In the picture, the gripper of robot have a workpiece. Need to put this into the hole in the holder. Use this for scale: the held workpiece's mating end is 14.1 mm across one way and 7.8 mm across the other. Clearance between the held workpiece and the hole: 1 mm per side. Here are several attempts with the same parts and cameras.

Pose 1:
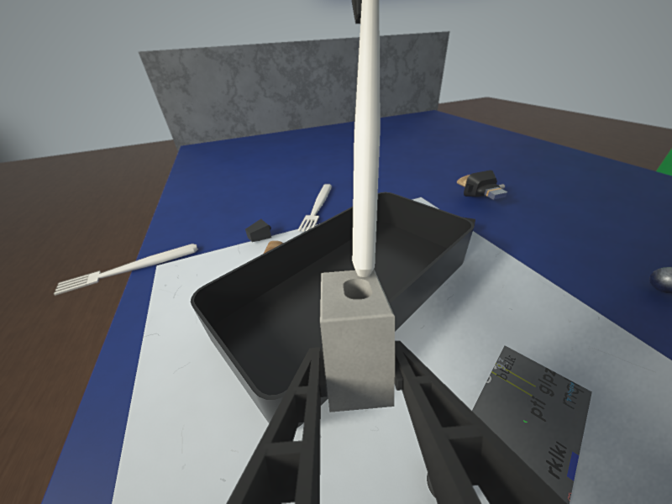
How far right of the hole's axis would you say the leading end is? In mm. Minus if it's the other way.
2.4

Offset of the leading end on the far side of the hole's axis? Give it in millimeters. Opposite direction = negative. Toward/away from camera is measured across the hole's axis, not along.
11.8

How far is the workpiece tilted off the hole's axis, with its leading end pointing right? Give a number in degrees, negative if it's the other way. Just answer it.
-4

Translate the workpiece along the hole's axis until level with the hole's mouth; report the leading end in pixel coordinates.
(363,274)

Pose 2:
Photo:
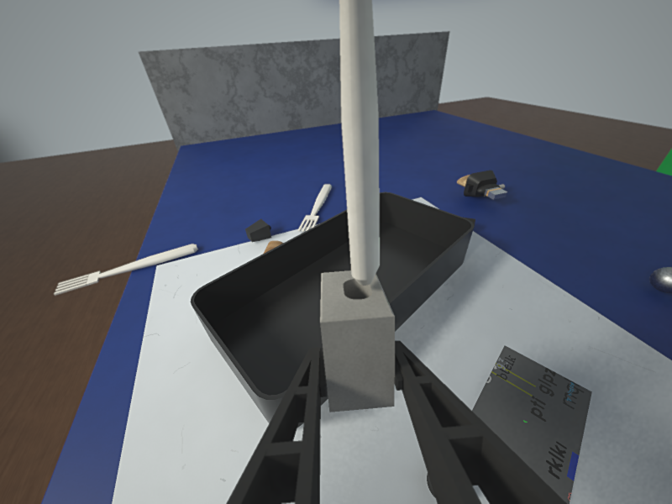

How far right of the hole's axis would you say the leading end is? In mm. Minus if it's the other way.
3.4

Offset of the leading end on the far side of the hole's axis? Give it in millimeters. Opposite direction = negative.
0.4

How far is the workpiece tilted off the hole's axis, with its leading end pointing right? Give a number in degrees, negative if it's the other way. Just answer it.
0

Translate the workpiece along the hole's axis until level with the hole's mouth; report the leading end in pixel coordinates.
(366,287)

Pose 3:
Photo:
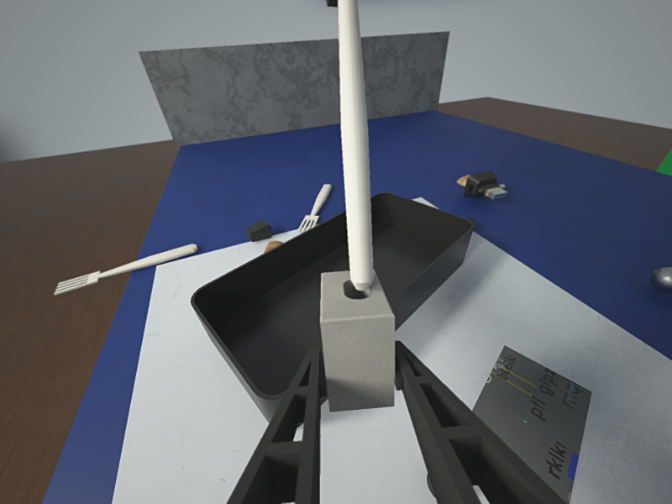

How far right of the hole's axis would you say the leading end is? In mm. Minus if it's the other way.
1.9

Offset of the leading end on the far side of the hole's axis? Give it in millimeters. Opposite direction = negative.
1.3

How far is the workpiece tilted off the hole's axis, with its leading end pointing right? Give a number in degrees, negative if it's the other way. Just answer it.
0

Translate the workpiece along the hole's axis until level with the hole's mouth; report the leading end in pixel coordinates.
(362,286)

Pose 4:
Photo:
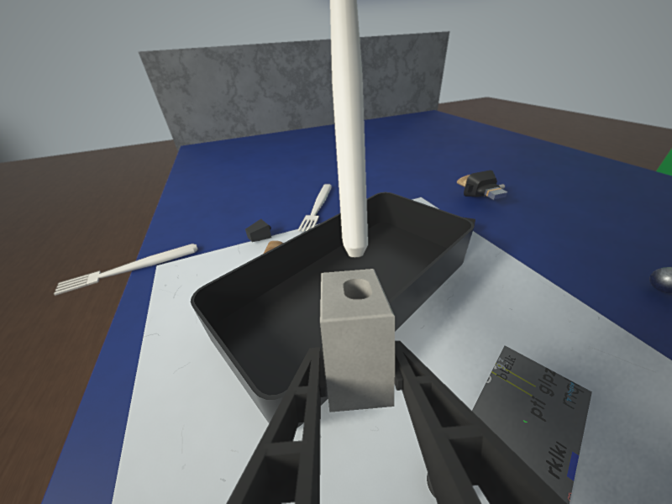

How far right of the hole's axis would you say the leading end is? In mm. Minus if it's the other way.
0.0

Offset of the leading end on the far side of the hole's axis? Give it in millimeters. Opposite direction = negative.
0.0

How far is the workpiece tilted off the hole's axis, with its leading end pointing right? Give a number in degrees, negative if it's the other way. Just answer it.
0

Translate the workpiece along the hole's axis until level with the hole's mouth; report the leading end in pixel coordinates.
(357,288)

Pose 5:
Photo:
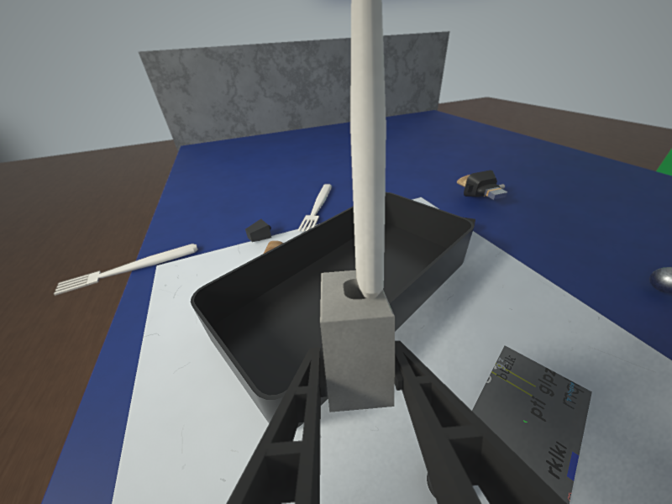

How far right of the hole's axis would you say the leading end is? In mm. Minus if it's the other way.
4.2

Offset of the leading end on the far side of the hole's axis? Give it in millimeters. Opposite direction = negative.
-3.6

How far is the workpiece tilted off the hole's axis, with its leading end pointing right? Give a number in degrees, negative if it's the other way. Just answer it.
-1

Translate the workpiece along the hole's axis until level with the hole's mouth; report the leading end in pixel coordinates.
(369,292)

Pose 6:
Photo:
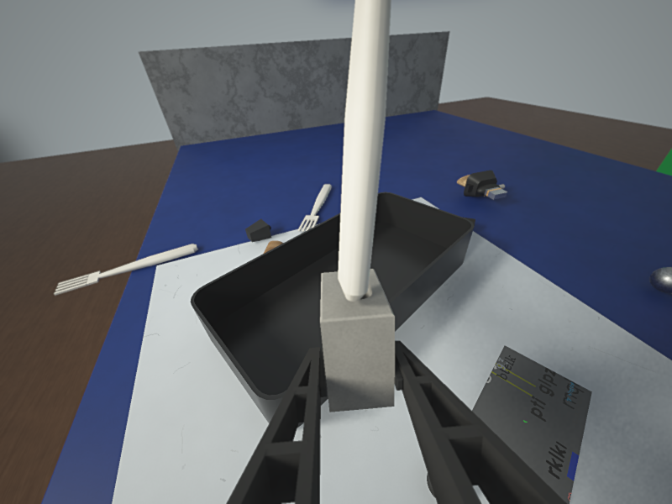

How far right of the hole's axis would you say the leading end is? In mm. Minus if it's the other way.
-1.9

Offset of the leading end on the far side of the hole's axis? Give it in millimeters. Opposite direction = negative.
-9.0

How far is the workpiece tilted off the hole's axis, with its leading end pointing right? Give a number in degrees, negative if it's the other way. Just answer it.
-6

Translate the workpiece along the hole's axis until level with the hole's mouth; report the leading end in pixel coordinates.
(352,301)

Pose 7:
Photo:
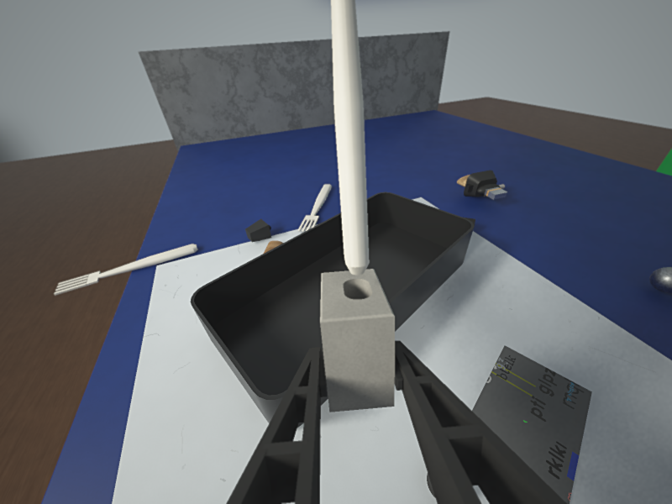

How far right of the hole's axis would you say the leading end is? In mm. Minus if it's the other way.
0.2

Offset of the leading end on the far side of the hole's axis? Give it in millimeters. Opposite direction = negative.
0.7

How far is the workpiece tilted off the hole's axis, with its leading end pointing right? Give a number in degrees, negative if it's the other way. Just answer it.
0

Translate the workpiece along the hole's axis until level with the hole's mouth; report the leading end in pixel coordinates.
(357,287)

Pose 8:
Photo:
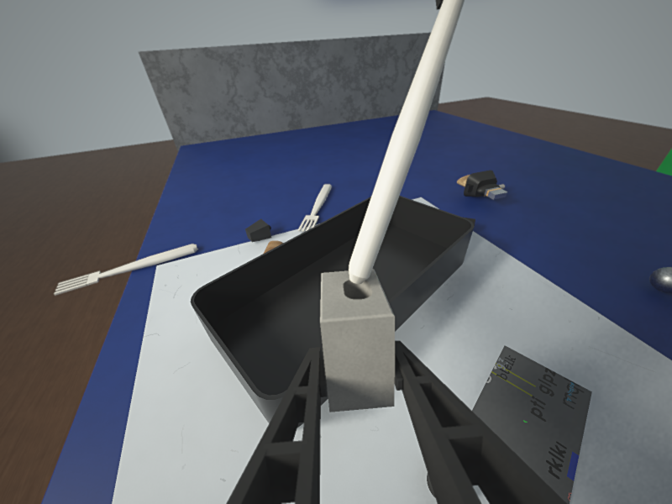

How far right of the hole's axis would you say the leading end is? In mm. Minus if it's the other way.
-0.3

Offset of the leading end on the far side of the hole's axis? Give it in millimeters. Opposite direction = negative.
5.8

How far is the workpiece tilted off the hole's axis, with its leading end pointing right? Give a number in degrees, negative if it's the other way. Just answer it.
-20

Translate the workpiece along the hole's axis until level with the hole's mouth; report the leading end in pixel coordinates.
(356,281)
